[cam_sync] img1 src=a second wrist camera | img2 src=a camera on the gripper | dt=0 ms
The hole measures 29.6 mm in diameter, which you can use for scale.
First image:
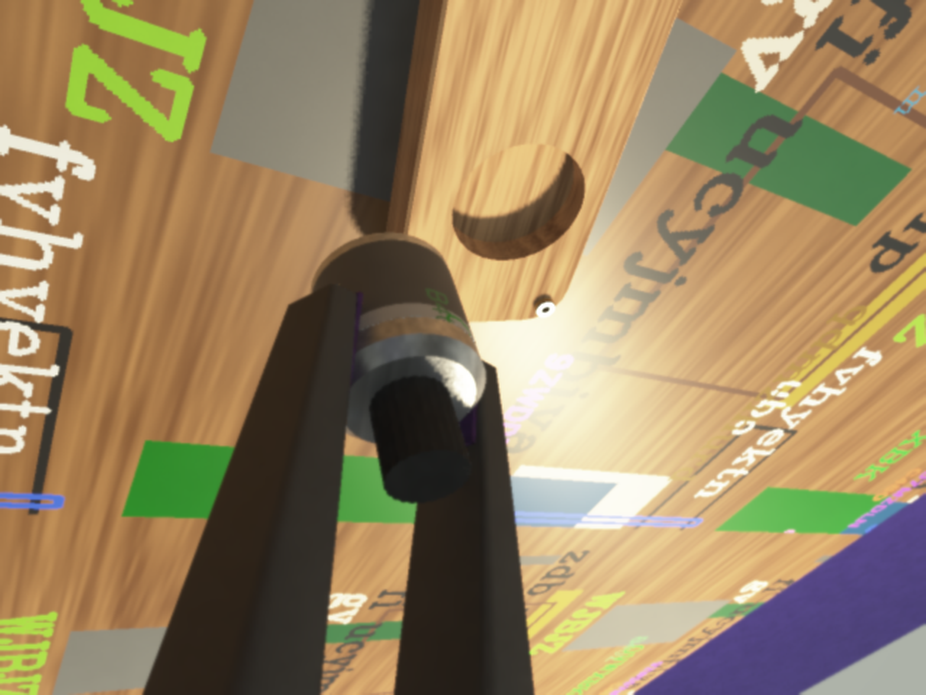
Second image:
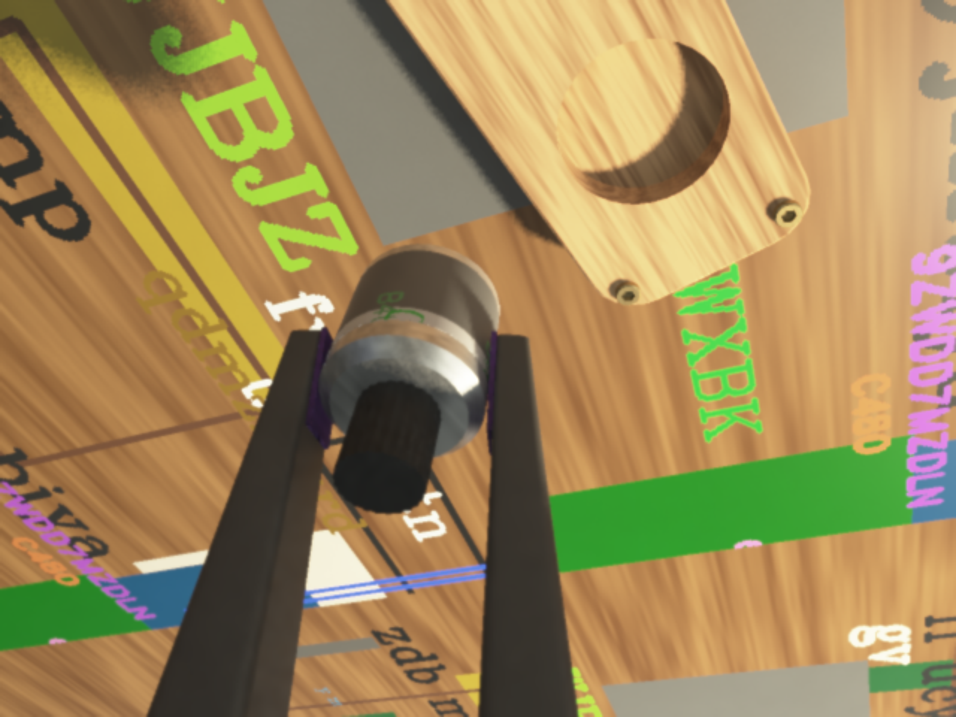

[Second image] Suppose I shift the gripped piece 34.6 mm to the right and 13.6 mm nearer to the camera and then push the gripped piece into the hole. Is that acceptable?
Yes. It's already straight, so go ahead.
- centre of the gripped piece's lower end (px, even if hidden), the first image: (380, 282)
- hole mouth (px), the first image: (519, 206)
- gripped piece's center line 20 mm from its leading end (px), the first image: (402, 373)
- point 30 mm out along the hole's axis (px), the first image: (569, 301)
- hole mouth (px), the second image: (642, 127)
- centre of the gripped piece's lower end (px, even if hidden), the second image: (429, 299)
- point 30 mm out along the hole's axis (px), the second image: (664, 212)
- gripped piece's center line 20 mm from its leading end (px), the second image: (406, 384)
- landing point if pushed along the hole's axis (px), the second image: (450, 201)
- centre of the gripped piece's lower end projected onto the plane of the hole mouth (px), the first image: (350, 171)
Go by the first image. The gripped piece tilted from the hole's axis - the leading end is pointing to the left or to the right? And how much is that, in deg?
0°
